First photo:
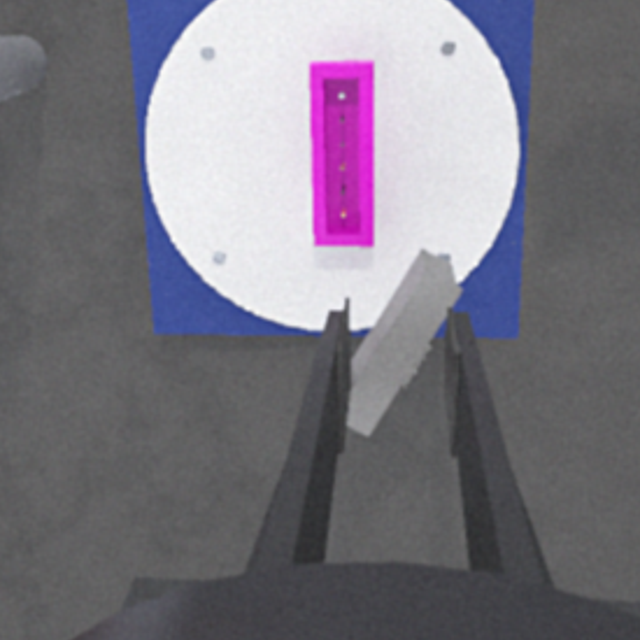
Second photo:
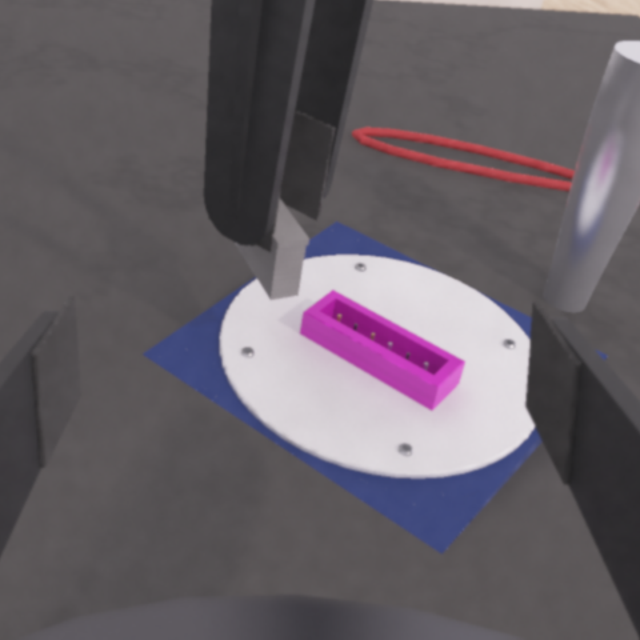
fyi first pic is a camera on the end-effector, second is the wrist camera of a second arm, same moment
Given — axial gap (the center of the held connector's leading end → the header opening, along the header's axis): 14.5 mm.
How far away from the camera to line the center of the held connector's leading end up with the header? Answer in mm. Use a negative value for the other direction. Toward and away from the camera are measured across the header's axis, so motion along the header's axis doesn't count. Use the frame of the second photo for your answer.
-7.1

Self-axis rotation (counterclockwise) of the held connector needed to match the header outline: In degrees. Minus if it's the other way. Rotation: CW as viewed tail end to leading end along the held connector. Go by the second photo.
+30

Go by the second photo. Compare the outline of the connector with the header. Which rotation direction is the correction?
Counterclockwise

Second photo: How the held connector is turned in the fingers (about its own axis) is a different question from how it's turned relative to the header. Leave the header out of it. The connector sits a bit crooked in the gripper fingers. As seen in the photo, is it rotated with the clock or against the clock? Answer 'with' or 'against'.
with

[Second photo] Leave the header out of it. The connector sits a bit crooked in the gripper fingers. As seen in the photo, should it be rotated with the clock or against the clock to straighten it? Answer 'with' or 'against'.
against
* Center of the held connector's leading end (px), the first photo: (395, 322)
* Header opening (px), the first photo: (341, 158)
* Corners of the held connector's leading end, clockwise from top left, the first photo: (421, 247), (452, 264), (370, 393), (340, 377)
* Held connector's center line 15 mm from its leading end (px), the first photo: (395, 347)
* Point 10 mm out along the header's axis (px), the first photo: (339, 166)
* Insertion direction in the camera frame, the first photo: [0.10, -0.29, 0.95]
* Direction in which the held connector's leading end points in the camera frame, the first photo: [0.10, -0.29, 0.95]
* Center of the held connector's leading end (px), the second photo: (258, 258)
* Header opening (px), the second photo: (382, 334)
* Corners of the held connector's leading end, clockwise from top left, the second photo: (222, 224), (247, 220), (298, 296), (270, 301)
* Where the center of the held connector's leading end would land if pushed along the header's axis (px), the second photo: (253, 297)
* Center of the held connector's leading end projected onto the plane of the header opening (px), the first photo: (395, 301)

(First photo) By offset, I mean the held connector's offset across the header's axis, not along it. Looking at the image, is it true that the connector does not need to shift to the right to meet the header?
Yes
